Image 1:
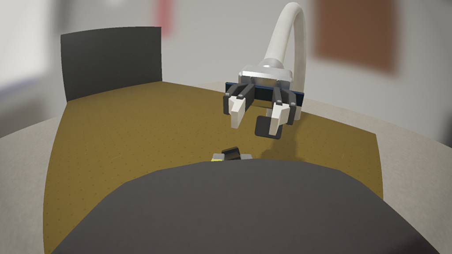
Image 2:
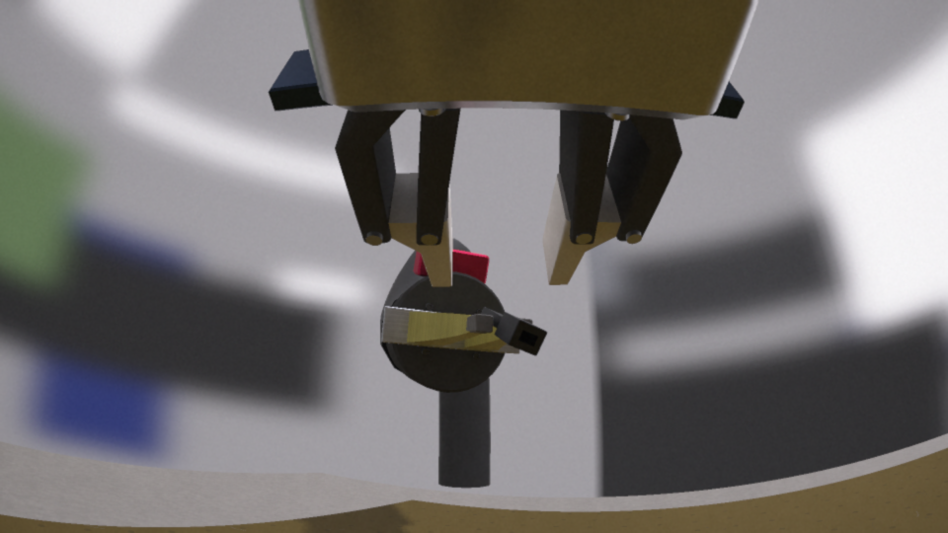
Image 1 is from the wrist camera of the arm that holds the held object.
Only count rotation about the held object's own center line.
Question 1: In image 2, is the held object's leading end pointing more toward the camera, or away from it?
Toward

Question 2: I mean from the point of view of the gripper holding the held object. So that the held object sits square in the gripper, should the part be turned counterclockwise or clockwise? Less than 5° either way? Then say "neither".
Clockwise

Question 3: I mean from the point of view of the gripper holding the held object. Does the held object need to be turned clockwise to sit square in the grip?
Yes

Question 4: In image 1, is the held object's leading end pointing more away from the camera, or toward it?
Away
